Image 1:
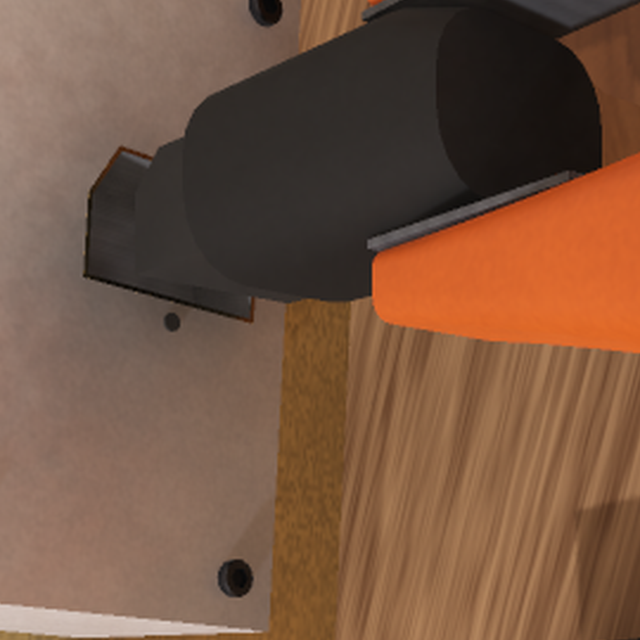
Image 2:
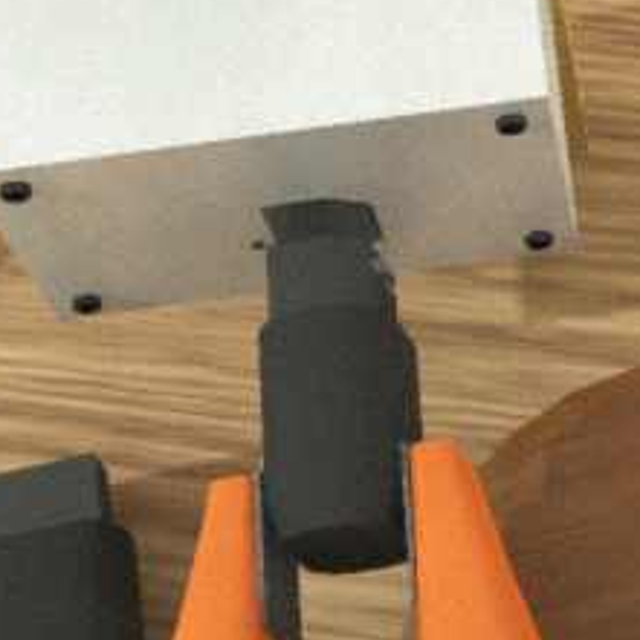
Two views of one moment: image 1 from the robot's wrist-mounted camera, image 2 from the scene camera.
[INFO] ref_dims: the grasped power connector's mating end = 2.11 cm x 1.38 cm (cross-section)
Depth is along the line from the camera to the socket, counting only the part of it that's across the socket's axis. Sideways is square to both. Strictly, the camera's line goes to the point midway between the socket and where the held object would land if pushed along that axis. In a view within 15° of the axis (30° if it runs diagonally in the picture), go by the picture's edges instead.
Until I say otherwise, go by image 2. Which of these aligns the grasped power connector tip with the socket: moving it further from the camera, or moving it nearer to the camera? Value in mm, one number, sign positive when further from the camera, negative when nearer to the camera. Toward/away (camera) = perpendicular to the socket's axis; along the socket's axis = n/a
-2.0
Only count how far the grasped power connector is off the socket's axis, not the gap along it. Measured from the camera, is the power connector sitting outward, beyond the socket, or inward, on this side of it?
Outward
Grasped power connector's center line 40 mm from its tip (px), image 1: (502, 126)
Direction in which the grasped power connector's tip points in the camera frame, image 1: [-0.66, 0.01, 0.75]
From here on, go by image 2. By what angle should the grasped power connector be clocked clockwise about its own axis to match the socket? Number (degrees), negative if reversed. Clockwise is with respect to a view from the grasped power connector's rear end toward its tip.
+5
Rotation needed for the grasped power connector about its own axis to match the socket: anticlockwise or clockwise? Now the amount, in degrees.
Clockwise, 5°
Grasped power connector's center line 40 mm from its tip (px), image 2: (349, 532)
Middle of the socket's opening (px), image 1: (175, 233)
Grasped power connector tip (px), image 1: (213, 226)
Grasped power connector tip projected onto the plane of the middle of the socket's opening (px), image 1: (191, 235)
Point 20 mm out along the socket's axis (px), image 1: (292, 185)
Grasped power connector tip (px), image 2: (334, 264)
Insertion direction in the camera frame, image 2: [-0.16, -0.86, 0.48]
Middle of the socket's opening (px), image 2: (327, 234)
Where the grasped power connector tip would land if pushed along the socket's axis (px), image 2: (333, 240)
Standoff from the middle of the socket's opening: 3.9 mm
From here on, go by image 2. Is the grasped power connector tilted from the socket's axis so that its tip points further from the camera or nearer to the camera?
Nearer
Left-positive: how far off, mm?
-0.7 mm
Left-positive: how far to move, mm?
0.7 mm
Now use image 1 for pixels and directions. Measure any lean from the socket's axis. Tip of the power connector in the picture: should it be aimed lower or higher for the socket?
lower
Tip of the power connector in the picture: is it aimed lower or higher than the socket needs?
higher
